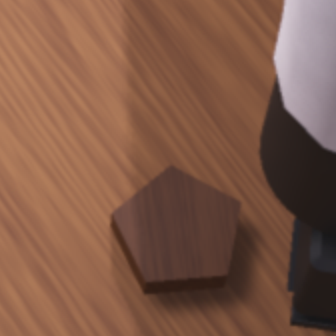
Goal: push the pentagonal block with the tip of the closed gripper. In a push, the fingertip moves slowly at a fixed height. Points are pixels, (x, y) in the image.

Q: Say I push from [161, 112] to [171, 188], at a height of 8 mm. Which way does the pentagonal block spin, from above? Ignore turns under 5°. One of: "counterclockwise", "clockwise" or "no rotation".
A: no rotation
